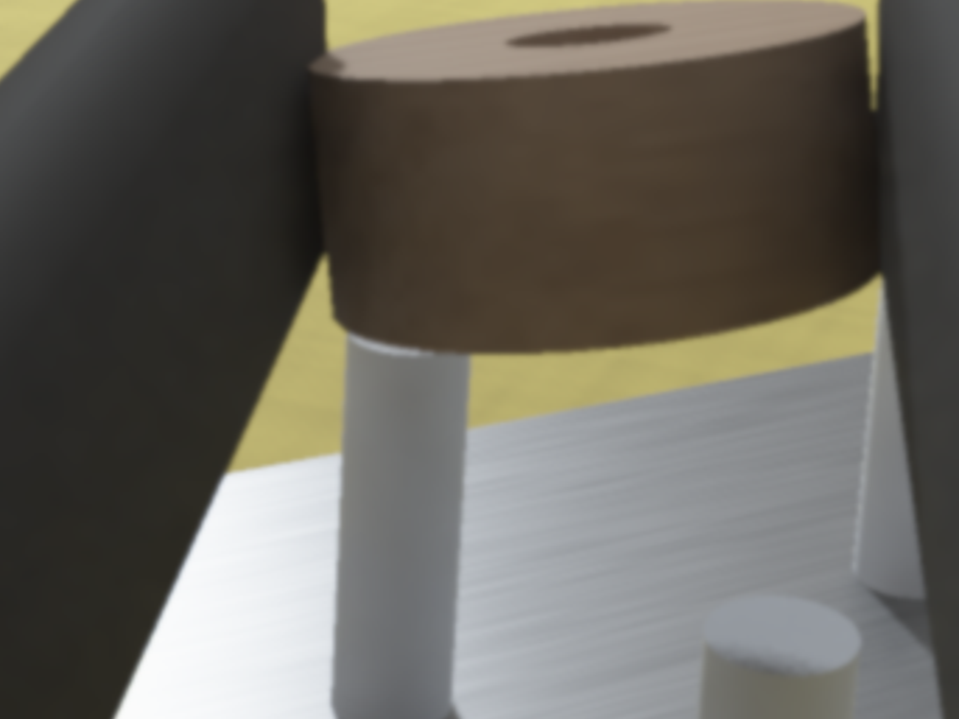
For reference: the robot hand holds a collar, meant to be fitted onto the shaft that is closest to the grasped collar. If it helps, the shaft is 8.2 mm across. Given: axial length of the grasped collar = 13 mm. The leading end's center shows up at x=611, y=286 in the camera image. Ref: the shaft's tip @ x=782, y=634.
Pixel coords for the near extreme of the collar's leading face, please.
x=586, y=353
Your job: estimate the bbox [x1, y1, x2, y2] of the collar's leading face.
[334, 229, 885, 356]
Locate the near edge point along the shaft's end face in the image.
x=781, y=675
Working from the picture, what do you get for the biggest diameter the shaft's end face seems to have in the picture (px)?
158 px
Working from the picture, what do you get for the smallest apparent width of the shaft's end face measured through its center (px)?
78 px
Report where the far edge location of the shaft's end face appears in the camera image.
x=782, y=596
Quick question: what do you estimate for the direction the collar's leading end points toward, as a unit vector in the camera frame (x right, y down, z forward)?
[0.08, 0.99, 0.09]
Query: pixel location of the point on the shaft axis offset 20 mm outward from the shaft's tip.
x=815, y=270
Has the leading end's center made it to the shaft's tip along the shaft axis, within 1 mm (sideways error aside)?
No
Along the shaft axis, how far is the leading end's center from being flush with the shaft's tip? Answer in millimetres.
15 mm
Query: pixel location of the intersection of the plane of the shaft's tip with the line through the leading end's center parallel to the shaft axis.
x=592, y=548
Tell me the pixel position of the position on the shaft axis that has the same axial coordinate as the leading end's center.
x=806, y=359
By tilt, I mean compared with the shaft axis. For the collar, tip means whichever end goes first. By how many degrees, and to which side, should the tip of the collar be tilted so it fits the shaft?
9° to the left
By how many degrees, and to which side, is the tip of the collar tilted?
9° to the right
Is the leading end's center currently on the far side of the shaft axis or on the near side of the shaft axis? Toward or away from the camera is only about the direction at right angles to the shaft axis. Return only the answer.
Far side
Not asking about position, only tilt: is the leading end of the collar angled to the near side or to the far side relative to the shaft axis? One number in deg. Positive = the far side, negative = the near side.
-9
